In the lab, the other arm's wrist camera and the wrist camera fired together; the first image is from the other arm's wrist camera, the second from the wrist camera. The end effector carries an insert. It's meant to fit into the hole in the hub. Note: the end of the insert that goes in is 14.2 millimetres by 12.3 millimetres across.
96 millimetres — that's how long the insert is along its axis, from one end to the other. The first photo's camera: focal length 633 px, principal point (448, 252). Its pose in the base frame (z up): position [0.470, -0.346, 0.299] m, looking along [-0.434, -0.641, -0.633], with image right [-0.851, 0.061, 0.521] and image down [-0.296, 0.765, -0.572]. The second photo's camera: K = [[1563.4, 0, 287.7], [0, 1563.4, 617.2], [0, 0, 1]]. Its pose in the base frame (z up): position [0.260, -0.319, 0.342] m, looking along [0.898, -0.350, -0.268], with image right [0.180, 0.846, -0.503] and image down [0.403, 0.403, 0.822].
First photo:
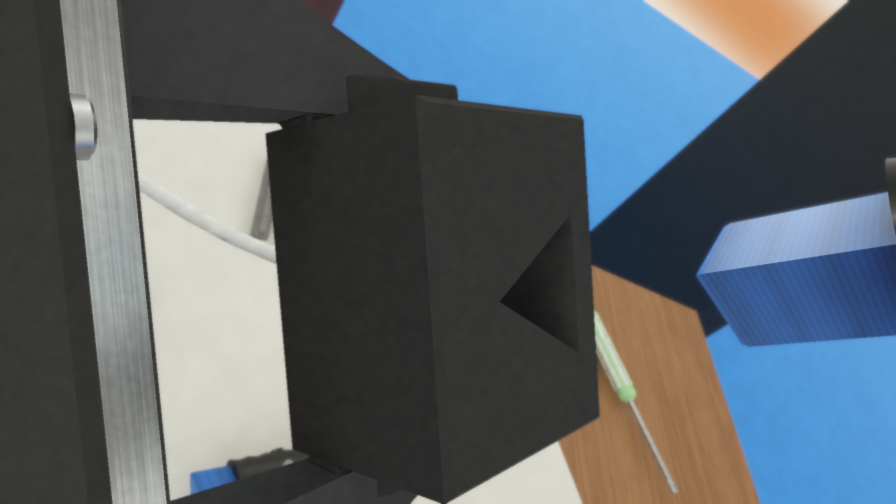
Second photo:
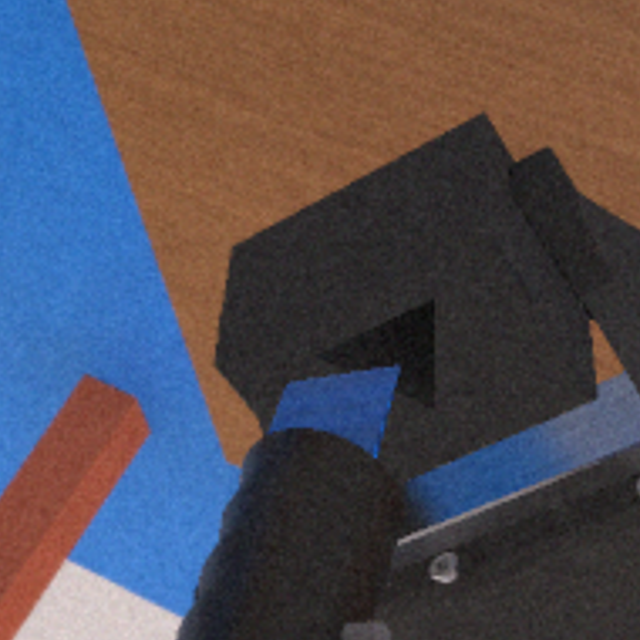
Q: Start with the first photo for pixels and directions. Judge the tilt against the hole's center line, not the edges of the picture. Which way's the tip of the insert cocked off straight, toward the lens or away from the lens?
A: Toward

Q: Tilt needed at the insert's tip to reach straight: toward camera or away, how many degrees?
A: Away, 3°

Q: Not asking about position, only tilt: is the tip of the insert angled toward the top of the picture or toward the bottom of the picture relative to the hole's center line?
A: Down

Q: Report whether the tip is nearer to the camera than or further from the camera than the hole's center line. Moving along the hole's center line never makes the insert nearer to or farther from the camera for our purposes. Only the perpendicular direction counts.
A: Further

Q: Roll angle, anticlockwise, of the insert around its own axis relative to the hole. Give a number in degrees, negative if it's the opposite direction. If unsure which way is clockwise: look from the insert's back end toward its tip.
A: -12

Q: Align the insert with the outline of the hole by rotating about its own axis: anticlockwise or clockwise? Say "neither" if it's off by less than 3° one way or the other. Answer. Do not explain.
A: Anticlockwise

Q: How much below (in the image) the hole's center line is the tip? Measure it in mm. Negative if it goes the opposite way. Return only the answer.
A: -1.4

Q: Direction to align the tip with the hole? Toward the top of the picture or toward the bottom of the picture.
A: Down
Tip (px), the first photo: (721, 281)
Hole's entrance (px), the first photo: (552, 289)
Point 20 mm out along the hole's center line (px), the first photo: (726, 295)
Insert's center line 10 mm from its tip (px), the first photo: (825, 266)
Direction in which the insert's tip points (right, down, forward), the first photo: [-0.76, 0.18, 0.63]
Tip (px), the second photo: (355, 400)
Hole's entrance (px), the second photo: (394, 355)
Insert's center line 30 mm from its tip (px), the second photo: (293, 586)
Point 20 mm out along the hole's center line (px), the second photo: (391, 461)
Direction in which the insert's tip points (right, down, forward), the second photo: [0.24, -0.73, 0.64]
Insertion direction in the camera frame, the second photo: [0.07, -0.73, 0.68]
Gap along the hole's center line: 16.7 mm
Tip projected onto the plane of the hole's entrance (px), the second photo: (360, 313)
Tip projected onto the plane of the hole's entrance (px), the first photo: (586, 278)

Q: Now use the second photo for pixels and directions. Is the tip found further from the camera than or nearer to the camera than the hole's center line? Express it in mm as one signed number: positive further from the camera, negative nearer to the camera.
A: -6.3

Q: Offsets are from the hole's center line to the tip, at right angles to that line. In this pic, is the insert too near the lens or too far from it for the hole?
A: Too near
